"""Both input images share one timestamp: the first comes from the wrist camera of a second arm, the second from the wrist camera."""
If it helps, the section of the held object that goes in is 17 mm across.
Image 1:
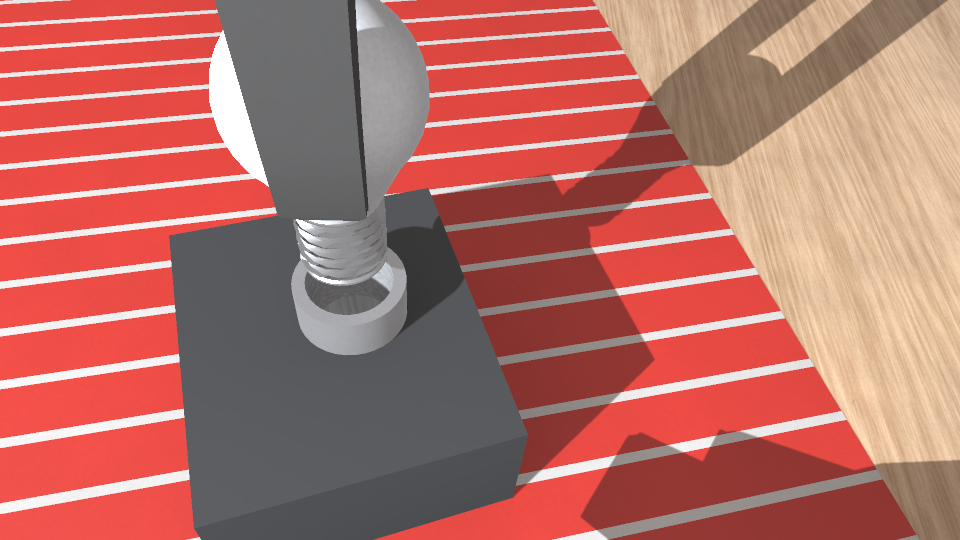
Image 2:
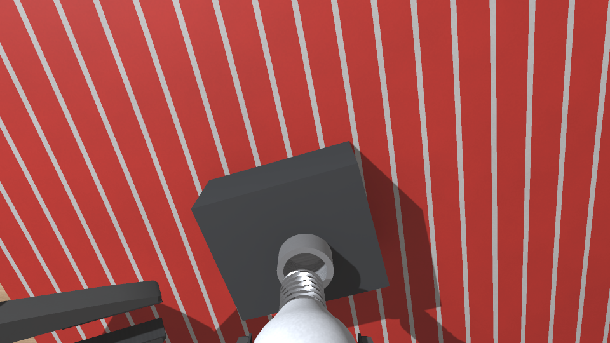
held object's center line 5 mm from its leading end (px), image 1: (342, 237)
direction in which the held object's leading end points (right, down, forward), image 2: [-0.03, -0.35, 0.94]
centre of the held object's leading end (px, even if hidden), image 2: (301, 286)
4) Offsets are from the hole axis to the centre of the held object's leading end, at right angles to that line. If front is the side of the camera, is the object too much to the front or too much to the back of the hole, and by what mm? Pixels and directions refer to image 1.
Too much to the front, 1.3 mm.
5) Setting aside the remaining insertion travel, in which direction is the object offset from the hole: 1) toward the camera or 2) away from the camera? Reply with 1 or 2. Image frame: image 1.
1
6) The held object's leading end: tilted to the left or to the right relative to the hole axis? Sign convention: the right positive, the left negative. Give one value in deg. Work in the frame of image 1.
1
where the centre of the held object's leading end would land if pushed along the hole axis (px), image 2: (302, 271)
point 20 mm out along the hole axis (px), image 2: (305, 306)
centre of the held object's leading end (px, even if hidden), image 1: (345, 255)
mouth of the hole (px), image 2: (305, 271)
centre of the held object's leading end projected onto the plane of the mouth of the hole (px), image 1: (348, 284)
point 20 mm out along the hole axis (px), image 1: (341, 211)
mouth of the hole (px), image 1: (349, 279)
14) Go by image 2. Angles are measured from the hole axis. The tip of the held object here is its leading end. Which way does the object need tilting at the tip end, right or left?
Right
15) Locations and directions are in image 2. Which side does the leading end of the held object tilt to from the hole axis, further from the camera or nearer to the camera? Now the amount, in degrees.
further, 1 deg
